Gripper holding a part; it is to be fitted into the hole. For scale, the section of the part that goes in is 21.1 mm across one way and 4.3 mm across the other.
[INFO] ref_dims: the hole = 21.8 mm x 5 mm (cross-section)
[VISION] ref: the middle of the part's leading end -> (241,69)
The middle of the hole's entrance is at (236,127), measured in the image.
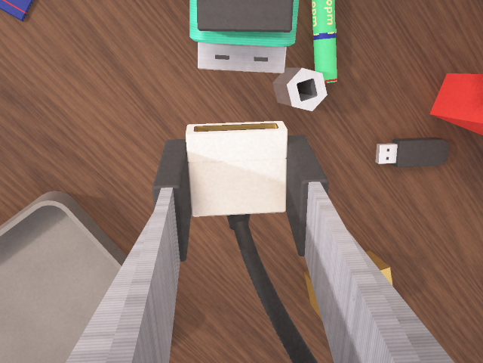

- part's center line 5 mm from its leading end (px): (242,48)
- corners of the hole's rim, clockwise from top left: (195,126), (275,123), (277,128), (195,131)
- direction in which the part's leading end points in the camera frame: [-0.05, 0.90, 0.43]
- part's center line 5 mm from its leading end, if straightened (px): (240,48)
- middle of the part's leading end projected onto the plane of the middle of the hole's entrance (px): (242,131)
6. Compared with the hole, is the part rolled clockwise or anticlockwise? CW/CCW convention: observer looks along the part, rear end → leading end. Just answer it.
clockwise
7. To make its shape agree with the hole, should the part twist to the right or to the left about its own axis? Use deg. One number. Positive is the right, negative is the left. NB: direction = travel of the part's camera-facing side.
5
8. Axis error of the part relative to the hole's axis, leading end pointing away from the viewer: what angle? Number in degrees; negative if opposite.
3
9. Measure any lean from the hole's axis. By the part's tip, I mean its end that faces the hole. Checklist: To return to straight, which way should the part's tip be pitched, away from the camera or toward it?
The tip should be pitched 3° toward the camera.
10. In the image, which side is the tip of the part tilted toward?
Left
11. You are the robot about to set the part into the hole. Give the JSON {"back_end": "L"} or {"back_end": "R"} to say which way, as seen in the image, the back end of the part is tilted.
{"back_end": "R"}
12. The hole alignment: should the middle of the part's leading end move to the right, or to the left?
left
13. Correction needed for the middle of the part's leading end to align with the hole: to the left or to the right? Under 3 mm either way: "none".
none
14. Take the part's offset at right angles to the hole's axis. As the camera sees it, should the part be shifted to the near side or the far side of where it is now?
the far side
